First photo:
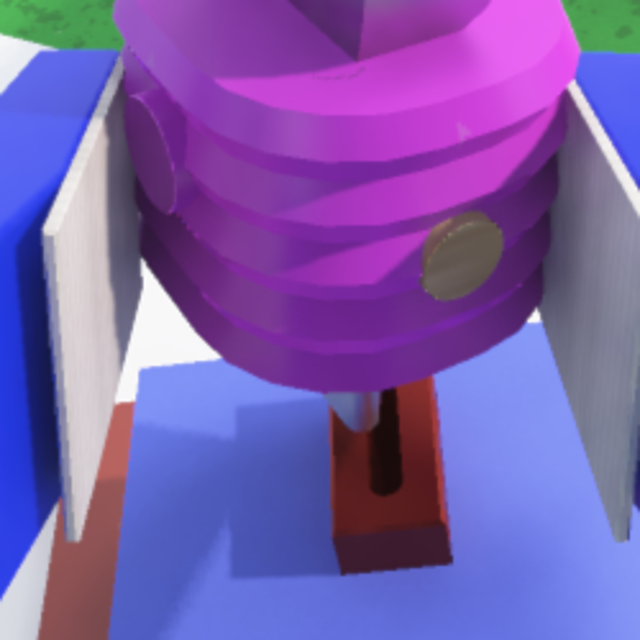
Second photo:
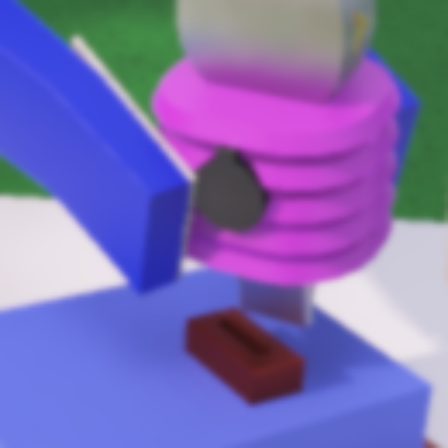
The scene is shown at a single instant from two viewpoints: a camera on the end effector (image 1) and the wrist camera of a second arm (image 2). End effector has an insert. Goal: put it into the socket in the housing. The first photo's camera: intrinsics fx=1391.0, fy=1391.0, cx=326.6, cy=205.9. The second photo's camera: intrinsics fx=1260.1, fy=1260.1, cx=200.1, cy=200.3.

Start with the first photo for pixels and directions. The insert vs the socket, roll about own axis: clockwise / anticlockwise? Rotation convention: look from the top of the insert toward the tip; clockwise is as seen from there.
anticlockwise

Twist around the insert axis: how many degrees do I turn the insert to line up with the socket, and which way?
30°, clockwise

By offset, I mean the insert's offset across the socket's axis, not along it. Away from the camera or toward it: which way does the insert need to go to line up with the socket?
toward

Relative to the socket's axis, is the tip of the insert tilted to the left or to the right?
left

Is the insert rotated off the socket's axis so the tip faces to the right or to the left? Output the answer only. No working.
left

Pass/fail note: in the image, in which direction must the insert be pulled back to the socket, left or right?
Right

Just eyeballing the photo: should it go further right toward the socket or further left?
It should go further right.

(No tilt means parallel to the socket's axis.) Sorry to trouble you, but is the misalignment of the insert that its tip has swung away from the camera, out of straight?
No

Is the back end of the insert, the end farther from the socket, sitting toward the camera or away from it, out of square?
Away from it

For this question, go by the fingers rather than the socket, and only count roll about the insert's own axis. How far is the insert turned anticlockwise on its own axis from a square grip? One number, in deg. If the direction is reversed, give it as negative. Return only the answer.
30

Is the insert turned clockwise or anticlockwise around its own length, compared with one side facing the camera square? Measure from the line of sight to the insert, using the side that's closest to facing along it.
anticlockwise
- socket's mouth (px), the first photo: [382, 436]
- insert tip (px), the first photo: [333, 387]
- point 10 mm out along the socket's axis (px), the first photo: [368, 367]
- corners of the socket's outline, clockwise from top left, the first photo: [363, 384], [396, 380], [403, 493], [368, 496]
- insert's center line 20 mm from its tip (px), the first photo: [337, 220]
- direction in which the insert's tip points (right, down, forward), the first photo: [-0.01, 0.79, 0.61]
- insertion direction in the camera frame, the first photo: [0.15, 0.73, 0.66]
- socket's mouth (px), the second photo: [244, 336]
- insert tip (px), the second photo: [276, 314]
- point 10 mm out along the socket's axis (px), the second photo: [249, 282]
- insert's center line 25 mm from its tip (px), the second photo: [275, 183]
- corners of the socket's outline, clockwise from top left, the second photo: [214, 321], [230, 317], [275, 352], [259, 356]
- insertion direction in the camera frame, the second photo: [-0.07, 0.92, 0.38]
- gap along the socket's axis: 4.7 mm
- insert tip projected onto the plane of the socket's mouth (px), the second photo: [273, 339]
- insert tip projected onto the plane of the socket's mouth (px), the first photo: [340, 418]

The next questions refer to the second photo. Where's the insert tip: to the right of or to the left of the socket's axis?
right

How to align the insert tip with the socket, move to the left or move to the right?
left
